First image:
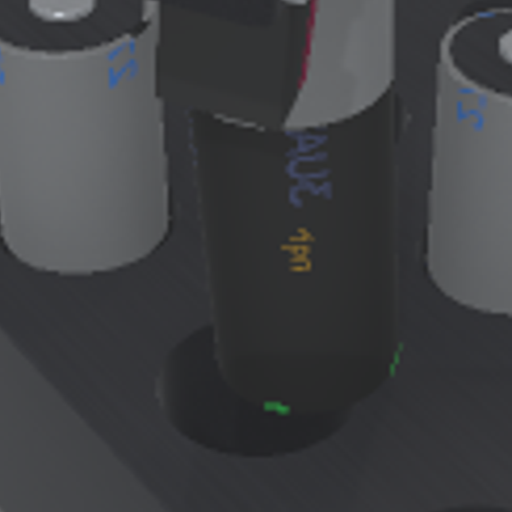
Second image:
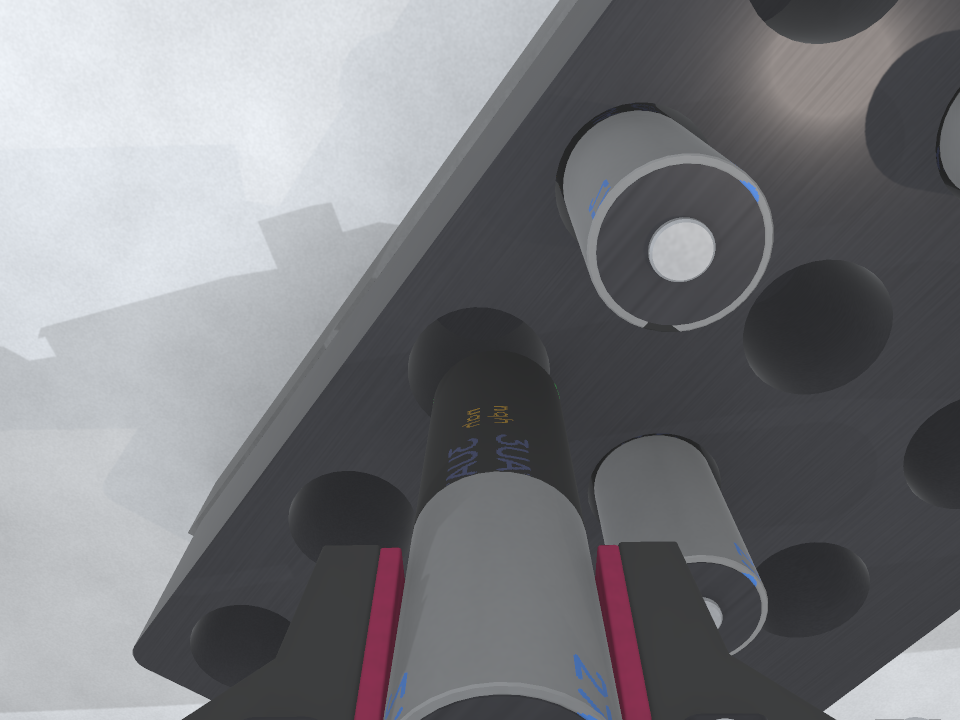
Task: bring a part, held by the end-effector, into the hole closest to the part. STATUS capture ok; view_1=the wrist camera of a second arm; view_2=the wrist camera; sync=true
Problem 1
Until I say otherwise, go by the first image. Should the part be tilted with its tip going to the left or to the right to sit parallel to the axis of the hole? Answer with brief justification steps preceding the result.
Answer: Tip at (309, 351)
30 mm back along its center line: (293, 136)
If it were straight, that would be at (310, 139)
The difference has a component of 16.4 px to the left
At about 9.7 px/mm, that's 16.4 / 9.7 = 1.7 mm
Its tail end leans asin(1.7 / 30) = 3° that way, so its tip points to the right
Final answer: left
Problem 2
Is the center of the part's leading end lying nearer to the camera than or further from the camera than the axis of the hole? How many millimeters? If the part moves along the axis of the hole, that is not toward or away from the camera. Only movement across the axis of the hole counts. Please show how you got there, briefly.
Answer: The first image: tip at (309, 351), hole at (261, 381)
The second image: tip at (496, 408), hole at (478, 373)
Let g be the gap along the axis, d the offset away from the first image's camera, and s the offset to the right in the first image
s ≈ 5.5 mm
In the first image it looks 3.2 mm out along the axis: 0.72 g + 0.7 d - 0.01 s = 3.2
In the second image it looks 3.1 mm across the axis (right is positive): 0.94 d + 0.33 s = 3.1
Solving: g = 3.2 mm, d = 1.4 mm
Final answer: 1.4 mm further
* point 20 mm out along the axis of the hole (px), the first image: (258, 247)
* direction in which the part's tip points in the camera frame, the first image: [-0.03, 0.79, 0.62]
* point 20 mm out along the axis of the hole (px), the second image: (477, 436)
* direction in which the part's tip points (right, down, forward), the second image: [0.01, -0.38, 0.92]
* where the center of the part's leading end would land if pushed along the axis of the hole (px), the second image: (496, 399)
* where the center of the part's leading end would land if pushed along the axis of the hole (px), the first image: (309, 372)
